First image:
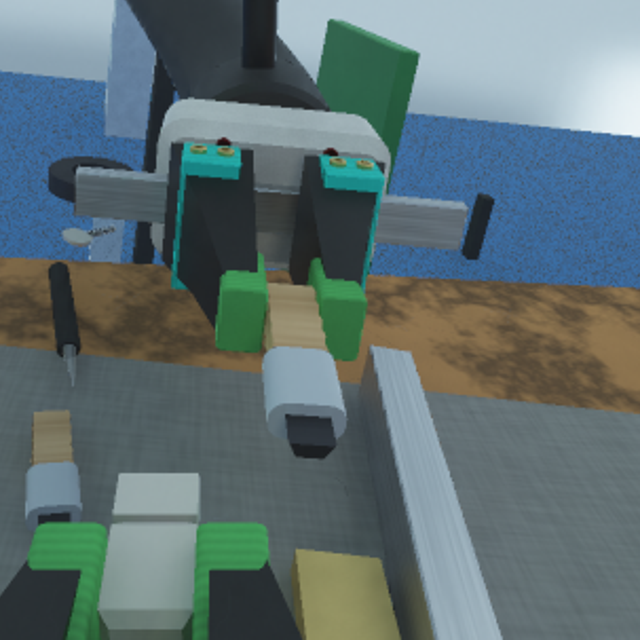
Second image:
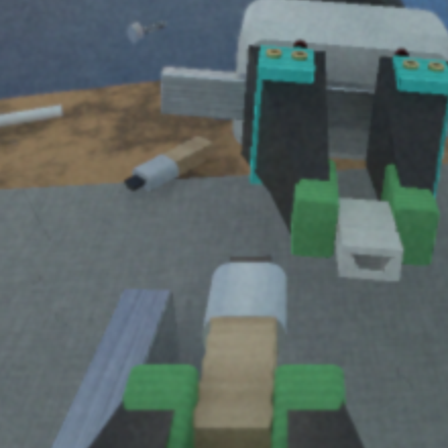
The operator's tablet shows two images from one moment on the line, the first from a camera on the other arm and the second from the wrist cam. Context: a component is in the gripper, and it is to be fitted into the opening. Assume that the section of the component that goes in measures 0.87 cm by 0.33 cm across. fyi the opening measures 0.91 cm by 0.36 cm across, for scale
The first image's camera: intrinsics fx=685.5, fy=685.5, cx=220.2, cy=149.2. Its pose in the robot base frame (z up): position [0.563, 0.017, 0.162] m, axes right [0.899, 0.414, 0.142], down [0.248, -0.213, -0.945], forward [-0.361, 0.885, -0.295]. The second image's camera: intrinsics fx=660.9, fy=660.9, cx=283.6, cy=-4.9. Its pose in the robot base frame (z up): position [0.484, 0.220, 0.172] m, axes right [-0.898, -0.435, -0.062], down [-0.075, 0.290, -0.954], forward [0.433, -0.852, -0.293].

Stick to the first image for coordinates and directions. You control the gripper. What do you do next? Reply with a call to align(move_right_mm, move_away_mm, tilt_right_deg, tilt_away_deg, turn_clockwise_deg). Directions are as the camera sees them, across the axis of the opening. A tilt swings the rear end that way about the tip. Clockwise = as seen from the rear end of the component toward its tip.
align(-26.5, 1.0, 0, -1, 6)

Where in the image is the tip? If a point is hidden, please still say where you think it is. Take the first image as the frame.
(311, 451)

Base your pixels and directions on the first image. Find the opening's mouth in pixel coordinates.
(159, 489)

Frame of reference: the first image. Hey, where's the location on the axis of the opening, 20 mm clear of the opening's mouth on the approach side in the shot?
(168, 401)

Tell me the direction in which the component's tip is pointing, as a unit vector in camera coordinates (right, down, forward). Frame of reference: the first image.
[0.00, 0.40, -0.92]

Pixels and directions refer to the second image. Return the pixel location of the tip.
(251, 262)

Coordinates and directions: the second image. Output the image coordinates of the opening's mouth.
(371, 263)

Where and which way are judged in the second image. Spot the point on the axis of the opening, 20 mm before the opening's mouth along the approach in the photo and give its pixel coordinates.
(383, 322)

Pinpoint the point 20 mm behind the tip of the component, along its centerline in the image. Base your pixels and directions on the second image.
(245, 327)

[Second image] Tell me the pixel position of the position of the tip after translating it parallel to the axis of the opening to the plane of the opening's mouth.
(253, 246)

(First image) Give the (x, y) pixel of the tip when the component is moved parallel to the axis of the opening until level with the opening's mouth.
(315, 481)
